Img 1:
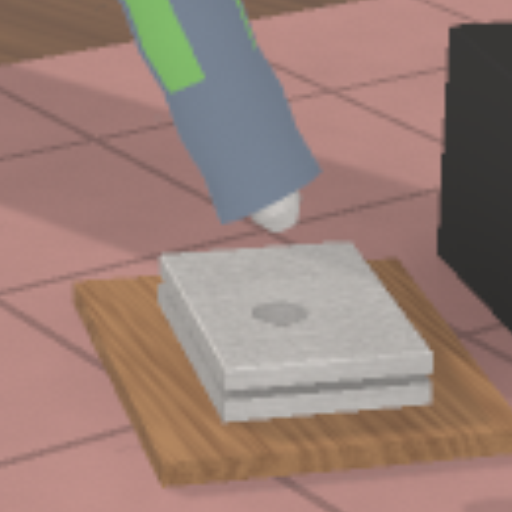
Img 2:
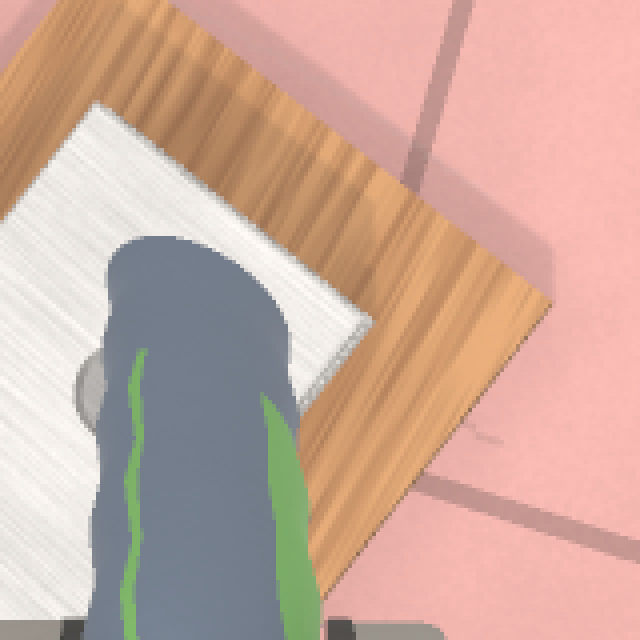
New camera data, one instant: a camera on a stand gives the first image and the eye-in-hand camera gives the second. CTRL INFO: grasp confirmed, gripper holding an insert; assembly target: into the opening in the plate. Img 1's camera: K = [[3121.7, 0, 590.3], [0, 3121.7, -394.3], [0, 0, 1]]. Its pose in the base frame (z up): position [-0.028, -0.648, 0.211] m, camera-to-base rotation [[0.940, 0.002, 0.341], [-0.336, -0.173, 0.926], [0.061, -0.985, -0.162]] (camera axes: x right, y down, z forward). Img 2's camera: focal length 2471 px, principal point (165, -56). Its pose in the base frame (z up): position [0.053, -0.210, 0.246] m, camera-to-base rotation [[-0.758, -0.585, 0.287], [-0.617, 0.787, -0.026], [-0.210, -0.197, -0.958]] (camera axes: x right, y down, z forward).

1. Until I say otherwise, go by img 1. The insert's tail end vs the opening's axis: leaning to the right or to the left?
left

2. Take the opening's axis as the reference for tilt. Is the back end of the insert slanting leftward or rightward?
It slants leftward.

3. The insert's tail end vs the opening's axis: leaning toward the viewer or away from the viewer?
away

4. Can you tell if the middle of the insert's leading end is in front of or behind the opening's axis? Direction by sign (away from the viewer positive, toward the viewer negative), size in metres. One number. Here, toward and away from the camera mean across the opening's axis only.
-0.0144
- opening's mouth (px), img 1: (280, 312)
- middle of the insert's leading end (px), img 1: (285, 226)
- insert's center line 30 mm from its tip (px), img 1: (204, 55)
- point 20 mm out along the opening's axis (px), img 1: (285, 195)
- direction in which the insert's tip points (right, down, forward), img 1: [0.41, 0.91, 0.08]
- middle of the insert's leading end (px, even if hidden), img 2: (198, 287)
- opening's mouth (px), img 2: (121, 392)
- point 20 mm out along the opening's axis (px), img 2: (69, 387)
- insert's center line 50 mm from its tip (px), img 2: (205, 567)
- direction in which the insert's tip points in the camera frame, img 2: [0.00, -0.24, 0.97]
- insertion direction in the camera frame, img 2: [0.21, 0.20, 0.96]
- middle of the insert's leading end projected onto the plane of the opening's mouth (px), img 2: (240, 301)
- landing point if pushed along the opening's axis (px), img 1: (279, 348)

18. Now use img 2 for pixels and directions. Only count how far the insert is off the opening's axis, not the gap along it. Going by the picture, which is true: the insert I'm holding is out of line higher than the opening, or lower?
higher

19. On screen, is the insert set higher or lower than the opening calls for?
higher
